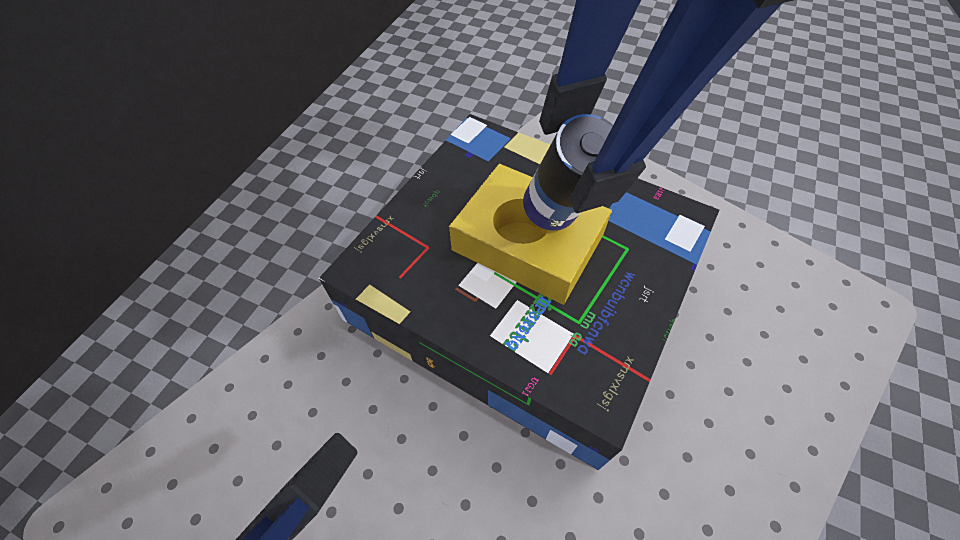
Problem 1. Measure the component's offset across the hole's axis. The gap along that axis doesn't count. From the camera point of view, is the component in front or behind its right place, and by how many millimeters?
Behind, 5.1 mm

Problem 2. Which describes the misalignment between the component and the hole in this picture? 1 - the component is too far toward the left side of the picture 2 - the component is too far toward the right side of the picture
2

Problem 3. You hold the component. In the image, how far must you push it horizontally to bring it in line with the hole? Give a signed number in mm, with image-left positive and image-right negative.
+12.0 mm

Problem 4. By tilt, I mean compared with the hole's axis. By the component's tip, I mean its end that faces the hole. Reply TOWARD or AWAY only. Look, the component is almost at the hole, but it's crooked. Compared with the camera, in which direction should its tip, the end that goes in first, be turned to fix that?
TOWARD

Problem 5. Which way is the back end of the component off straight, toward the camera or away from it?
Toward the camera, by 15°.

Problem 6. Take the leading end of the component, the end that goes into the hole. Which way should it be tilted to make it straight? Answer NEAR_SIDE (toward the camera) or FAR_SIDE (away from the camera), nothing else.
NEAR_SIDE

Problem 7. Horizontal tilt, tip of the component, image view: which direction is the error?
Left

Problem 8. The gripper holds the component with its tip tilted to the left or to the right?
The tip is tilted to the left.

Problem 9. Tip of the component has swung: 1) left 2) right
1
